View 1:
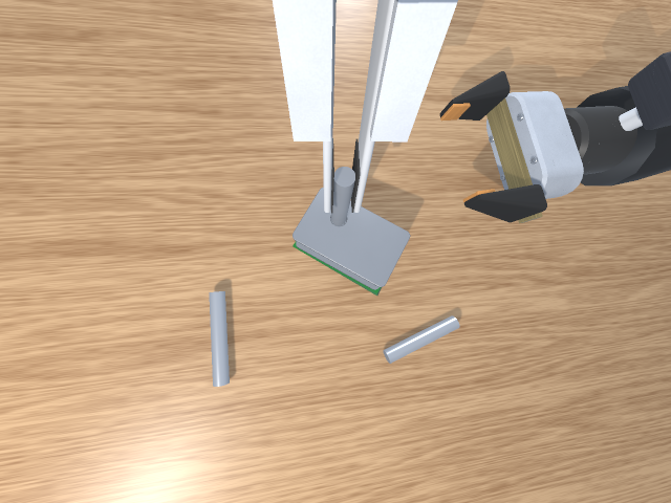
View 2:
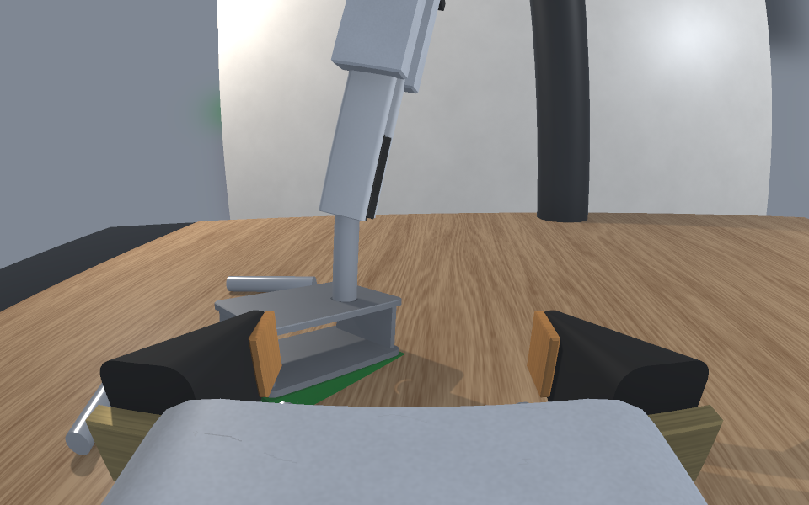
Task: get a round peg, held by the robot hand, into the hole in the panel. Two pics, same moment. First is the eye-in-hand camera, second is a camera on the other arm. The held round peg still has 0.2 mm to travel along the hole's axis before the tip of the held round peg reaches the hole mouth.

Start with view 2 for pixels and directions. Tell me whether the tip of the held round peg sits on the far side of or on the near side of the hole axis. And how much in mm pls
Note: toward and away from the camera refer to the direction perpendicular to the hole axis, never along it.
0.0 mm
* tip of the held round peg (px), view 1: (338, 218)
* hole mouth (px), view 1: (338, 218)
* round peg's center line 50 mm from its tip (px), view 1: (342, 190)
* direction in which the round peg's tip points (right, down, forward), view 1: [-0.03, 0.20, 0.98]
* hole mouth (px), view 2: (344, 298)
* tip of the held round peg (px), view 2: (344, 298)
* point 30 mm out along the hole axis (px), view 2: (346, 234)
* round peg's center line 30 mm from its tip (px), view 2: (346, 234)
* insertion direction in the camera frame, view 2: [-0.06, 0.99, 0.16]
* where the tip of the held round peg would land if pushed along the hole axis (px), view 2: (344, 298)
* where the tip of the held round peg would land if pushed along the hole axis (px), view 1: (338, 218)
